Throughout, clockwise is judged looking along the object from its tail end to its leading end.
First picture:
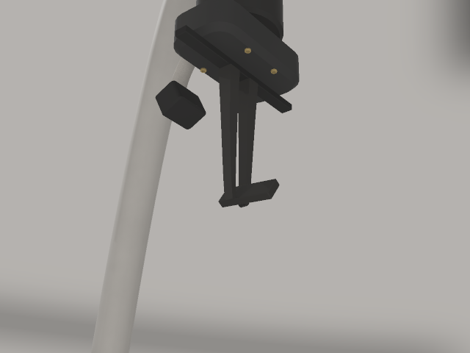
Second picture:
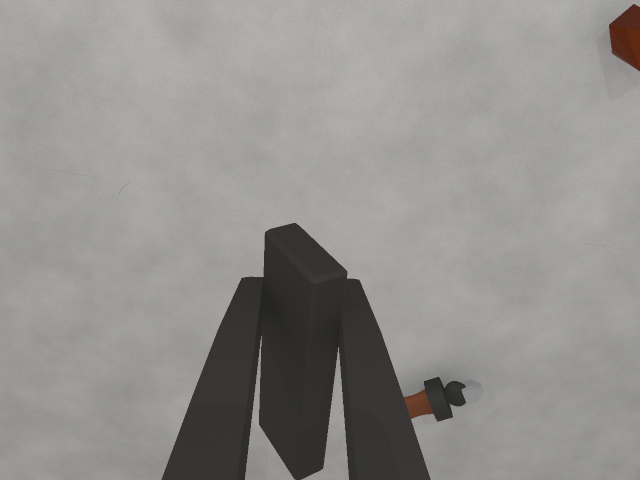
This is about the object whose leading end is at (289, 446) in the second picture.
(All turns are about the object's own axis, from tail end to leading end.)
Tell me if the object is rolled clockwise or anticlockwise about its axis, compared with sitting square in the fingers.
anticlockwise
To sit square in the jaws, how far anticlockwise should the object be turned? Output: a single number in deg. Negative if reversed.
-31
